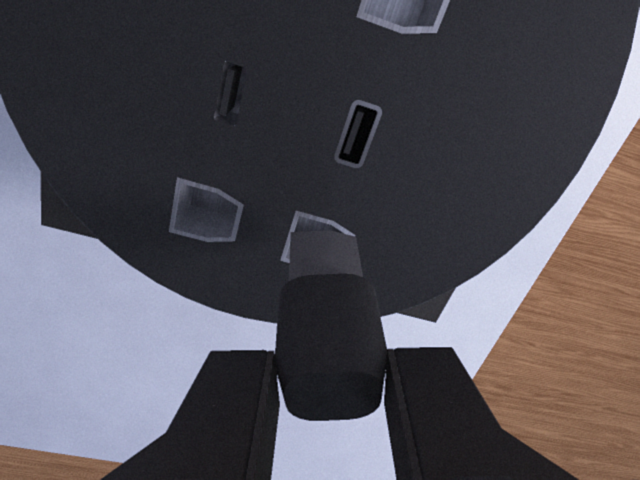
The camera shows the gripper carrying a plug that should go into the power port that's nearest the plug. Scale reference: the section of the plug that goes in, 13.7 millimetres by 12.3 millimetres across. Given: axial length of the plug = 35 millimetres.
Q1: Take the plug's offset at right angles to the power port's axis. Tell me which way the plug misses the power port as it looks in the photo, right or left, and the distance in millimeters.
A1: Right, 1 millimeter
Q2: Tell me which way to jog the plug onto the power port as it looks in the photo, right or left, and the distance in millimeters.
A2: Left, 1 millimeter
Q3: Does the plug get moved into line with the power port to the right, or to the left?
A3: left
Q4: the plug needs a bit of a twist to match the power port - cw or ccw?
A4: cw
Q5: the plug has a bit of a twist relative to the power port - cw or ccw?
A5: ccw
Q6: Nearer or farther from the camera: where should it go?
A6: farther
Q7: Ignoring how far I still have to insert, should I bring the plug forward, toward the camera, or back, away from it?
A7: I should bring it back.
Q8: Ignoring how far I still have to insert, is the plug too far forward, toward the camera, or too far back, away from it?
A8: It's too far forward.
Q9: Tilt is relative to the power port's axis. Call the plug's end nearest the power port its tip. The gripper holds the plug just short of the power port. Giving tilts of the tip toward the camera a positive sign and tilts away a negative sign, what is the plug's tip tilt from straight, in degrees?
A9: +9°
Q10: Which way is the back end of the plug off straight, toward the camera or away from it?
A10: Away from the camera, by 9°.
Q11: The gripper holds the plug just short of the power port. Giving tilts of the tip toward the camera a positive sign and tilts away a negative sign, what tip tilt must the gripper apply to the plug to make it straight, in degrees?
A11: -9°
